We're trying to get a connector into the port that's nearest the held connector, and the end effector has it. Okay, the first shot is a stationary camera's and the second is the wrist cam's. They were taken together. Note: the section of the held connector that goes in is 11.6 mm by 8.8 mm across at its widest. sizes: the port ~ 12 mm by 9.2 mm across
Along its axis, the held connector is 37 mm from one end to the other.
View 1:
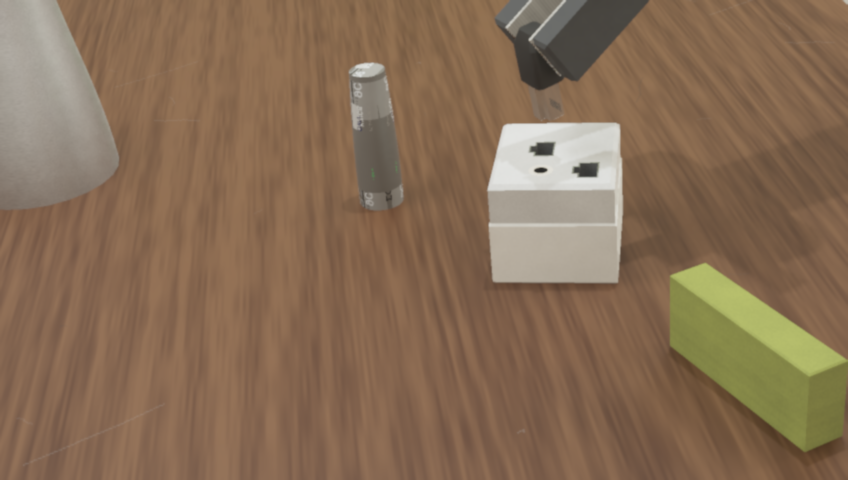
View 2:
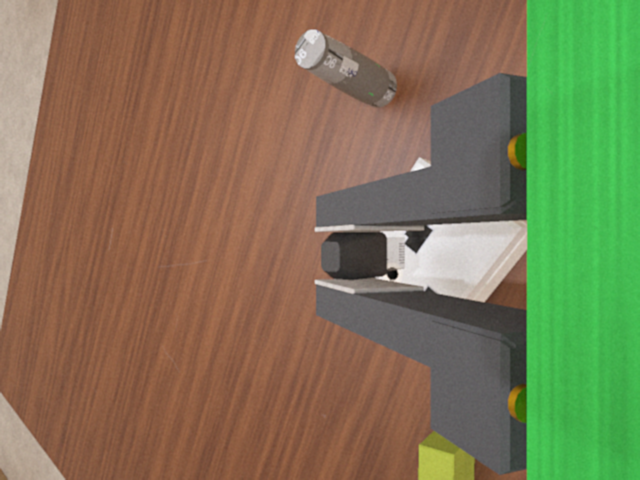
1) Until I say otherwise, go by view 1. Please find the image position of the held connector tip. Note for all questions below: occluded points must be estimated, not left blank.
(549, 113)
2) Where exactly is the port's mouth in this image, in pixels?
(544, 148)
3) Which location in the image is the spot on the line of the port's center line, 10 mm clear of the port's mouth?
(543, 126)
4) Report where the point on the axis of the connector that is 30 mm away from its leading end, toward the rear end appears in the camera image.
(535, 45)
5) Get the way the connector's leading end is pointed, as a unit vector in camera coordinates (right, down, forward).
[0.22, 0.81, 0.55]
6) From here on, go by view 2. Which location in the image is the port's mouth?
(418, 237)
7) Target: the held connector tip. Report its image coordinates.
(397, 252)
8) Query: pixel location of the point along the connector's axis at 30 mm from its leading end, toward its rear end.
(345, 255)
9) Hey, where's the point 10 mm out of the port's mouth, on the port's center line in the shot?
(408, 237)
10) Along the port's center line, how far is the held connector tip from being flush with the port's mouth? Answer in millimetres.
17.9 mm
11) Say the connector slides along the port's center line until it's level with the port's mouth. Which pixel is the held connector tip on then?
(417, 251)
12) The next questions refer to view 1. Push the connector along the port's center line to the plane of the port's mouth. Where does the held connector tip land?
(551, 154)
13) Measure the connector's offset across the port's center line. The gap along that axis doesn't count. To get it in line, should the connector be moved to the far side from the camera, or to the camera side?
To the far side from the camera, 5.2 mm.
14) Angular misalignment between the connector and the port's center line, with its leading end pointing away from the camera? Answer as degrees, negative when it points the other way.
5
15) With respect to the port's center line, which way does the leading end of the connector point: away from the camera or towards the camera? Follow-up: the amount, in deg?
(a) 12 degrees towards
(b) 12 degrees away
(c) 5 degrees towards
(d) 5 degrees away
d
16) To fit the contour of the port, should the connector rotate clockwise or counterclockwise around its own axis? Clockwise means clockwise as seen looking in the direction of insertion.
Clockwise
